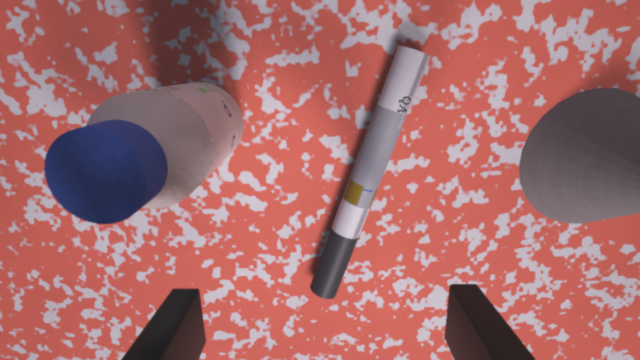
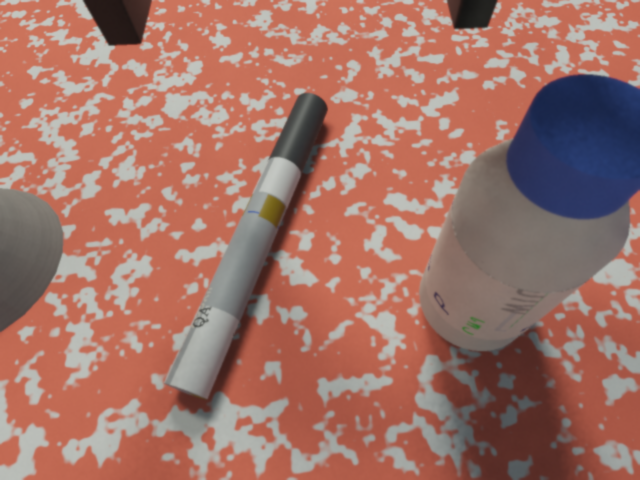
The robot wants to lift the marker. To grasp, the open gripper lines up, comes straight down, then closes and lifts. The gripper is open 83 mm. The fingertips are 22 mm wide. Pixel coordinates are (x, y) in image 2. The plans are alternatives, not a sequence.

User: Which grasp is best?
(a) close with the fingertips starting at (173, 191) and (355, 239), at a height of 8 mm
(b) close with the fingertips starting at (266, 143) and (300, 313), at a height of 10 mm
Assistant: (a)
